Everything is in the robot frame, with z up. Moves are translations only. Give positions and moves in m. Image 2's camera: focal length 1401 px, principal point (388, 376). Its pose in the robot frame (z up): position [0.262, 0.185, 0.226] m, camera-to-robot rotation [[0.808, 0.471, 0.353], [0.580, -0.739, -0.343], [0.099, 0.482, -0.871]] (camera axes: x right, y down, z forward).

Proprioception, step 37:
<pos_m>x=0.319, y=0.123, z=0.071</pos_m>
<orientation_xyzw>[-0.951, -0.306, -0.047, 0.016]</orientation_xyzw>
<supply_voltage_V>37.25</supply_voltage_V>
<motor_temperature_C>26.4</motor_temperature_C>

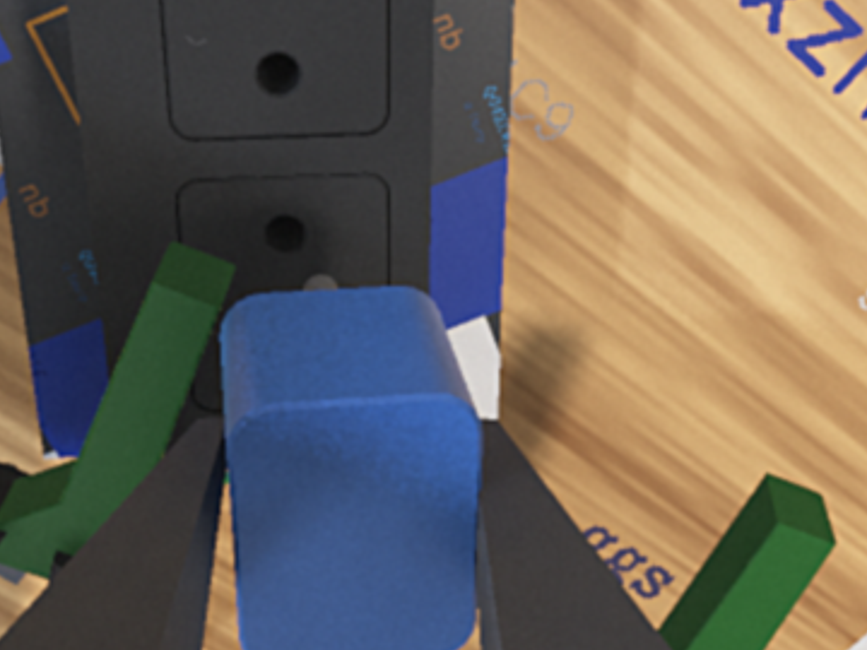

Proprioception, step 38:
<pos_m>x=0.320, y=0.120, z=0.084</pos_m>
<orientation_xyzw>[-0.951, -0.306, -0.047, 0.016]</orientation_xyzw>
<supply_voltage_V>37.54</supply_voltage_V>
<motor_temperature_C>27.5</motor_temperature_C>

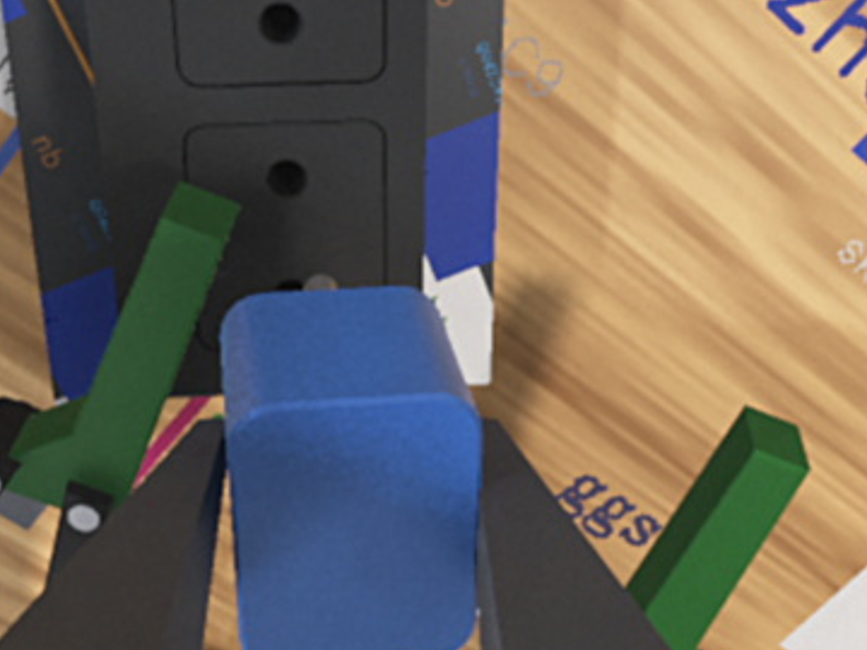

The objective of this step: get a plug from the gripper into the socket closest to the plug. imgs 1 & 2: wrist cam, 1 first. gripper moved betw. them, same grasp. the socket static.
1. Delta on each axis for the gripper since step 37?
x=0.001, y=-0.003, z=0.013
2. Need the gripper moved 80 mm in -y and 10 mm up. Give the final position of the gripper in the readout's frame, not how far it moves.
x=0.320, y=0.040, z=0.094
